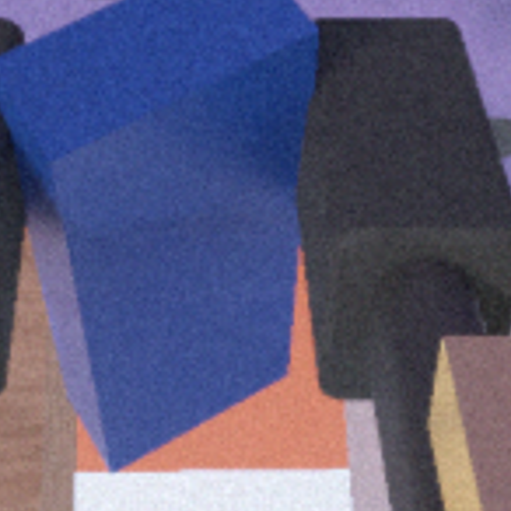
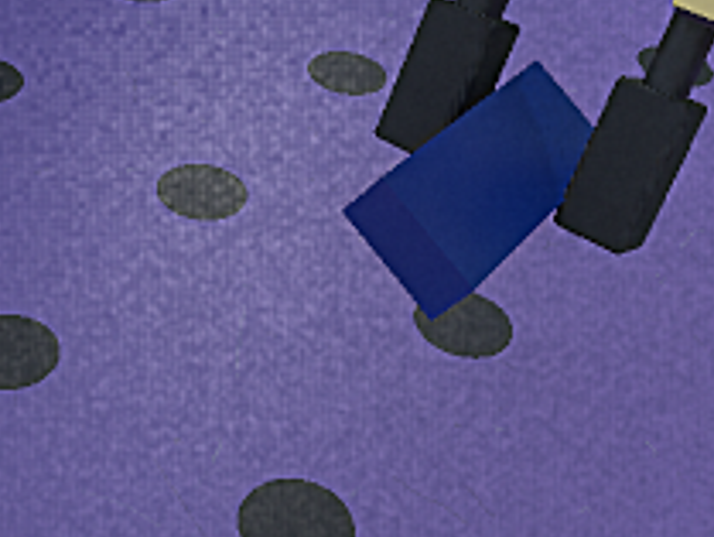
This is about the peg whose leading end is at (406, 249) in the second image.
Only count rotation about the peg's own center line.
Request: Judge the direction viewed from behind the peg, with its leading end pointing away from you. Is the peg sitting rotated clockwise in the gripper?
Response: no

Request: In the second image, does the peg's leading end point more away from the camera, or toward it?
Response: toward
